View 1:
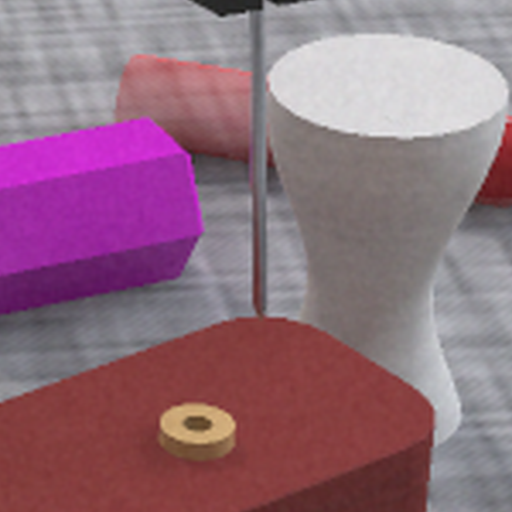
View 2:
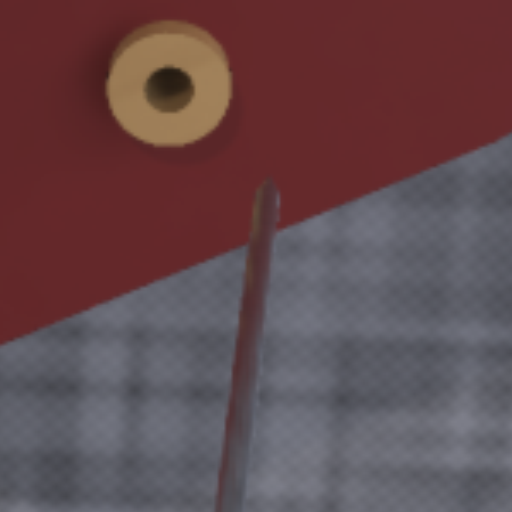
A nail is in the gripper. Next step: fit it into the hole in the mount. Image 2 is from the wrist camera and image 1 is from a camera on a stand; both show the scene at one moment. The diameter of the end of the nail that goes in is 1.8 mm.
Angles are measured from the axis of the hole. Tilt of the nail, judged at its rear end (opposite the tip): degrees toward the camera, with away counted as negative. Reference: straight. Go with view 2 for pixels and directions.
-6°

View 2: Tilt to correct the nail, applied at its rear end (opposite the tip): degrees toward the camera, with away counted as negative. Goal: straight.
6°

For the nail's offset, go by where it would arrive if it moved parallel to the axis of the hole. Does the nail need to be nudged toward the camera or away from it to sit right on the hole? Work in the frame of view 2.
Toward it

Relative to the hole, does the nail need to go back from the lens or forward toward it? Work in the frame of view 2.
Forward toward the lens, 0.8 mm.

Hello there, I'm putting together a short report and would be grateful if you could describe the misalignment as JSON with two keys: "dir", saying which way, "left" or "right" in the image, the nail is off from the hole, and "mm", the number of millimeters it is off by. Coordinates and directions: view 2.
{"dir": "right", "mm": 7.2}

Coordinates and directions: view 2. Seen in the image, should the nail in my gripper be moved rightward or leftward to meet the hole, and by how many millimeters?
Leftward, 7.2 mm

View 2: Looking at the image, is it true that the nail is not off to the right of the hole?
No

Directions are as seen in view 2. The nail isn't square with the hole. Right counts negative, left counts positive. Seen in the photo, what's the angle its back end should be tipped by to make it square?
-6°

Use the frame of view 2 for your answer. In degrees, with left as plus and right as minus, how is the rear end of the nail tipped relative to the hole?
+6°

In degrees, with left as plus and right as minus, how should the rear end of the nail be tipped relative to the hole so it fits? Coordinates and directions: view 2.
-6°
